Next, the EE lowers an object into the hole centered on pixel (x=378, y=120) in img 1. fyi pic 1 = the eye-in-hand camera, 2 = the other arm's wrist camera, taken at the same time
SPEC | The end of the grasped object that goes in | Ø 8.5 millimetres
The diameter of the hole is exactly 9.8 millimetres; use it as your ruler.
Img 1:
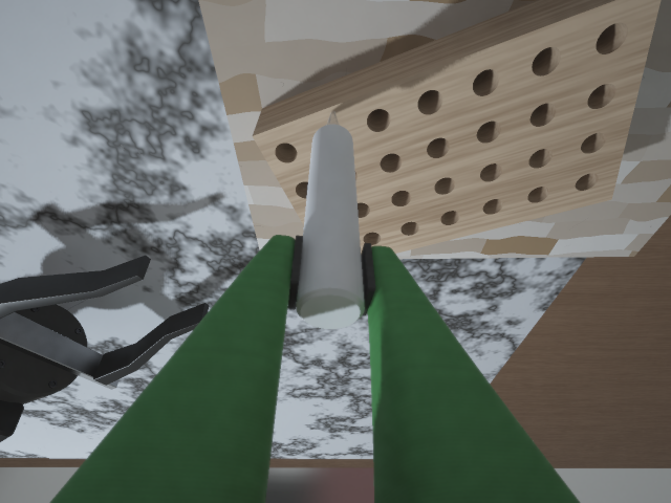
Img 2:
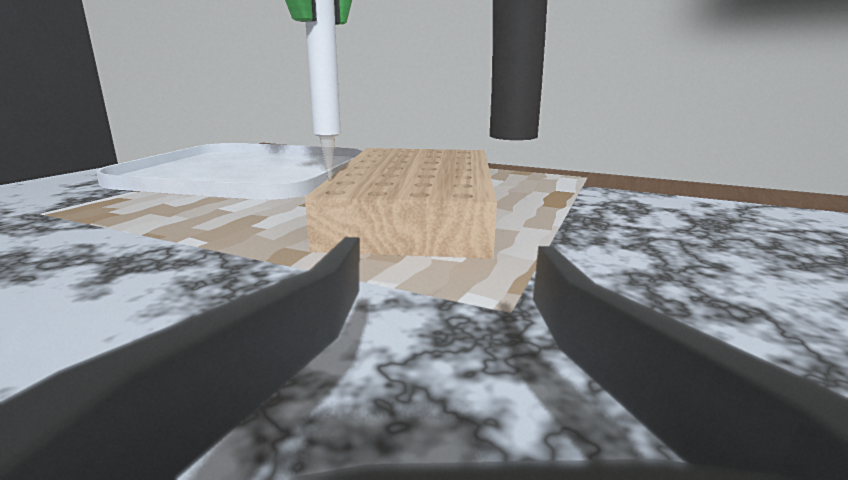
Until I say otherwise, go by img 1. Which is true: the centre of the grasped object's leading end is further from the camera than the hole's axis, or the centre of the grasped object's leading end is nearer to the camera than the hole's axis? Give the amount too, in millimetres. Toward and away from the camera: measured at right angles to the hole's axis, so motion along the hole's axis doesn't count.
Nearer, 6.1 mm
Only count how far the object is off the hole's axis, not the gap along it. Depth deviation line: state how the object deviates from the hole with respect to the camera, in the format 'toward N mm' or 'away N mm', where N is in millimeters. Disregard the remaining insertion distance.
toward 6.1 mm
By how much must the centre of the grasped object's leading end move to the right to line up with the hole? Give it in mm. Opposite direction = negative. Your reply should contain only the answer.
18.1
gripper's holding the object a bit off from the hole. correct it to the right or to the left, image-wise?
to the right
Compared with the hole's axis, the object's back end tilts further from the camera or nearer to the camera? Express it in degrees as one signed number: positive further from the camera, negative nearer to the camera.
0
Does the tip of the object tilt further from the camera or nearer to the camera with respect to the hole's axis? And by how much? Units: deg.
0°
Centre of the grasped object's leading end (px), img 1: (333, 112)
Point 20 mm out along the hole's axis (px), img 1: (383, 144)
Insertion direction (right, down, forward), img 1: [0.00, -0.71, 0.70]
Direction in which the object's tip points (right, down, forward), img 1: [0.00, -0.72, 0.70]
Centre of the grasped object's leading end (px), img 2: (330, 180)
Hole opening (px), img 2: (354, 174)
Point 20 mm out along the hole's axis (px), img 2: (352, 140)
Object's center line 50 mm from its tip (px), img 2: (324, 85)
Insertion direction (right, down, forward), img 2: [-0.01, 0.94, 0.34]
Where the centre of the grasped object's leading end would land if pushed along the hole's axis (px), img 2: (330, 180)
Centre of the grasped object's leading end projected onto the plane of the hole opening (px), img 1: (333, 112)
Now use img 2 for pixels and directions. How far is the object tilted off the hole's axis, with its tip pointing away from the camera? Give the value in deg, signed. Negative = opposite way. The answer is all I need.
0
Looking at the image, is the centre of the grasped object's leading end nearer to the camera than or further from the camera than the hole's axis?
Nearer
